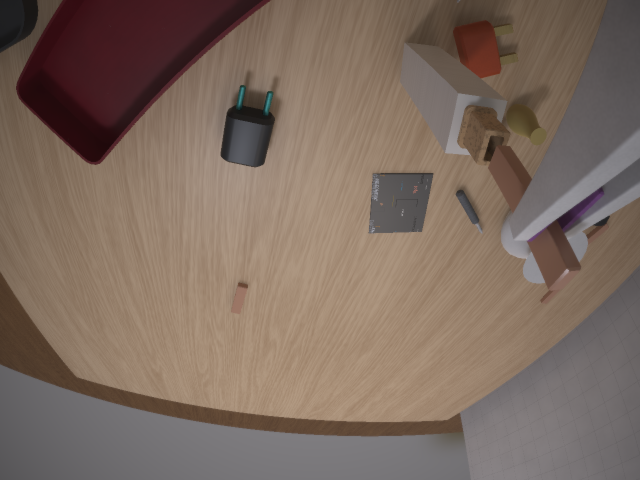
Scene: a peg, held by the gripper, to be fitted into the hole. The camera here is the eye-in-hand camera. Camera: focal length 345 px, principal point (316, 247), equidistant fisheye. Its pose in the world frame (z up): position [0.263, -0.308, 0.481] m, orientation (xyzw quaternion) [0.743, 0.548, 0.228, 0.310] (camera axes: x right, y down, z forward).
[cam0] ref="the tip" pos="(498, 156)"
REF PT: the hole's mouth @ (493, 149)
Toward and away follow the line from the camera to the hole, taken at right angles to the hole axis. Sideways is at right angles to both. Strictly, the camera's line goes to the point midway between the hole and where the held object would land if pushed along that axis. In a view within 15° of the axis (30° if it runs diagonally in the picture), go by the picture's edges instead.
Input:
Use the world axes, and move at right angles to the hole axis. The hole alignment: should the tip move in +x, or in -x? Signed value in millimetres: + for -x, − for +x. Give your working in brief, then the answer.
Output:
Move right ≈ 0.4 mm, along [-0.54, 0.84, 0.00]
Move away from the camera ≈ 2.9 mm, along [0.84, 0.54, 0.00]
x: 0.4 × -0.54 + 2.9 × 0.84 = 2.2 mm
=> -2.2

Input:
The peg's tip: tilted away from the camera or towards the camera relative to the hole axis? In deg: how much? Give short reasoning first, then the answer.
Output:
If it were straight, the peg would be seen about 40° from end-on
It's seen about 47° from end-on
Its back end leans 47 - 40 = 7° away from the camera, so its tip points towards the camera
=> towards, 7°

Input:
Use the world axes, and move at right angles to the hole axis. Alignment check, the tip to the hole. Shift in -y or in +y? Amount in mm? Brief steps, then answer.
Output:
Move right ≈ 0.4 mm, along [-0.54, 0.84, 0.00]
Move away from the camera ≈ 2.9 mm, along [0.84, 0.54, 0.00]
y: 0.4 × 0.84 + 2.9 × 0.54 = 1.9 mm
=> +y, 1.9 mm

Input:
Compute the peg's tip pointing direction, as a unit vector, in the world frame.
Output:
[-0.14, -0.02, -0.99]

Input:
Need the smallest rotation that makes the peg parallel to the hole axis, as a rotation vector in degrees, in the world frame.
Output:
[1, -8, 0]
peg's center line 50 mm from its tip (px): (559, 266)
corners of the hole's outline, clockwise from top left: (490, 135), (504, 137), (496, 162), (483, 160)
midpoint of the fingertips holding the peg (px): (536, 232)
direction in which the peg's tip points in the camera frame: [-0.05, -0.79, 0.61]
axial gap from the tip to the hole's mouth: 8.6 mm
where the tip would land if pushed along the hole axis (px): (489, 145)
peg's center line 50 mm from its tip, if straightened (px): (562, 253)
